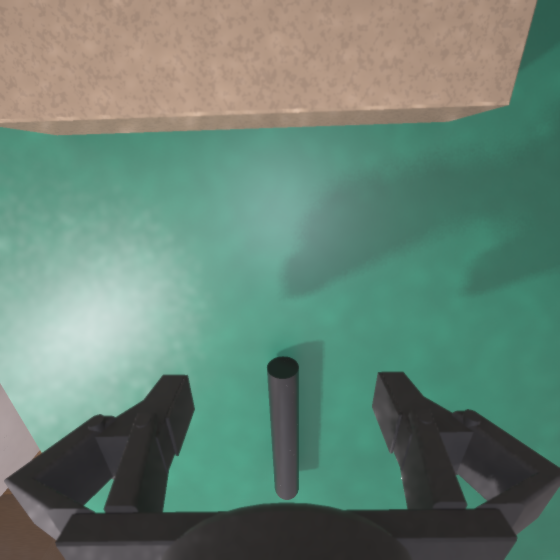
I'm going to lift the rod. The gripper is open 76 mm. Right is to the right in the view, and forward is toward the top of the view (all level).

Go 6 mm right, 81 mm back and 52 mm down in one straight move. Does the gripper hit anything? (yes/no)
yes
